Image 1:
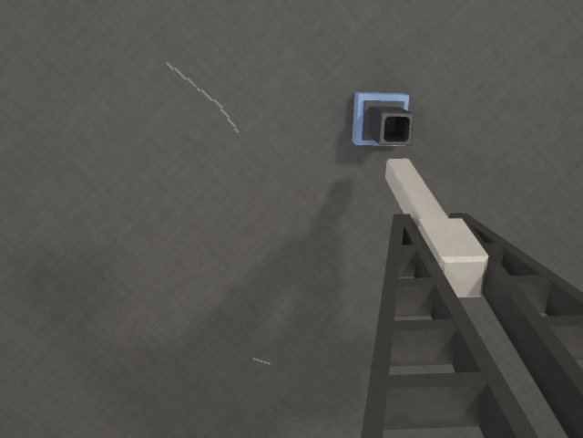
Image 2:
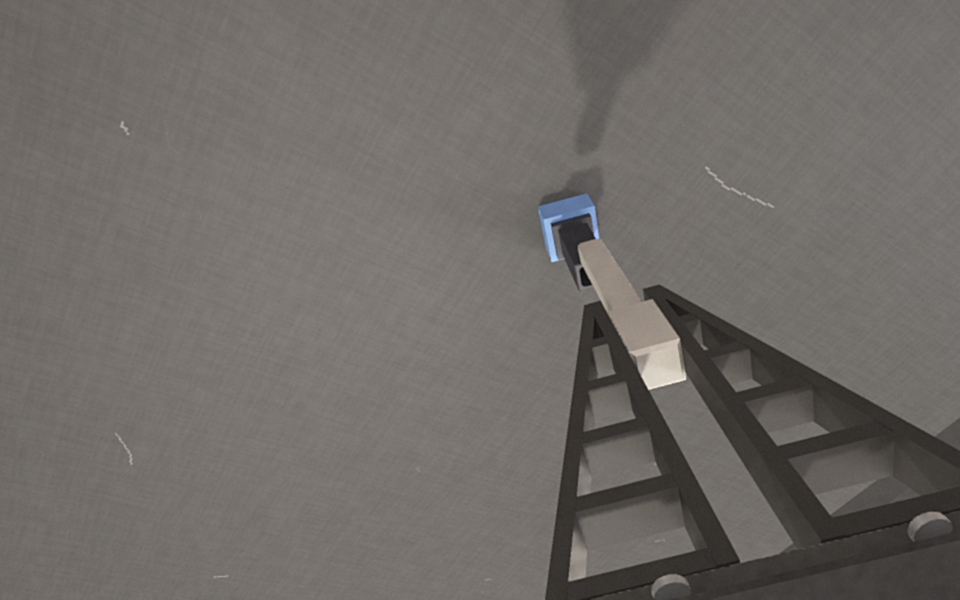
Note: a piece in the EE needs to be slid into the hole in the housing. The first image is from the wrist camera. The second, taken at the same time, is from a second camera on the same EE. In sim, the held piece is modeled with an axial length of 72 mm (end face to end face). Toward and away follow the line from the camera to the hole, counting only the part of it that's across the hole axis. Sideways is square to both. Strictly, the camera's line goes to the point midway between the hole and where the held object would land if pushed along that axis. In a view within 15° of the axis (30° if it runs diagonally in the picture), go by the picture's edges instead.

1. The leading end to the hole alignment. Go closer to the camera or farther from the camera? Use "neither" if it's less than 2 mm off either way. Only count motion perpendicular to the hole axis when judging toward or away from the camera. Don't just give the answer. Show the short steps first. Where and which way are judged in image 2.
Image 2: leading end at (591,252), hole at (592,274)
Image 1: leading end at (397,169), hole at (396,129)
Let g be the gap along the axis, d the offset away from image 2's camera, and s the offset to the right in image 2
s ≈ 3.2 mm
In image 2 it looks -6.9 mm out along the axis: 0.61 g + 0.79 d - 0.01 s = -6.9
In image 1 it looks 7.8 mm out along the axis: 0.24 g - 0.67 d - 0.7 s = 7.8
Solving: g = 5.6 mm, d = -13.0 mm
Final answer: farther
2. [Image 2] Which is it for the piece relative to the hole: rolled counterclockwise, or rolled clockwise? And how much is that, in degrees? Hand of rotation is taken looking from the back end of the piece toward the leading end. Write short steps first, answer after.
Across its leading end, its midline runs from (579,255) to (603,248)
Matched to the hole, that would run from (579,255) to (603,249)
So it's rolled about 2° counterclockwise
Final answer: 2° counterclockwise
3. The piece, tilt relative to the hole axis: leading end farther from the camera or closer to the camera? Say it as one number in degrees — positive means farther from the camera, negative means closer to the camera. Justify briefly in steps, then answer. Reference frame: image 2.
If it were straight, the piece would be seen about 36° from end-on
It's seen about 25° from end-on
Its back end leans 36 - 25 = 11° closer to the camera, so its leading end points farther from the camera
Final answer: 11
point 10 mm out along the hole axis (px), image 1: (402,133)
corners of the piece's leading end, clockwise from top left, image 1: (386,158), (410,158), (408,180), (385,181)
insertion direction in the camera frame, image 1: [-0.03, -0.27, 0.96]
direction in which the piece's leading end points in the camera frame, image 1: [-0.06, -0.44, 0.90]
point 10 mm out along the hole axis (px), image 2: (600,290)
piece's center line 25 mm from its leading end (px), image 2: (609,283)
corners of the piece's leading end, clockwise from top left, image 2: (577,244), (601,237), (606,259), (582,266)
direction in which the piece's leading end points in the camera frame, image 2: [-0.06, -0.44, 0.90]
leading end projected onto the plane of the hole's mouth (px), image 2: (587,243)
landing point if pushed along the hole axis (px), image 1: (394,166)
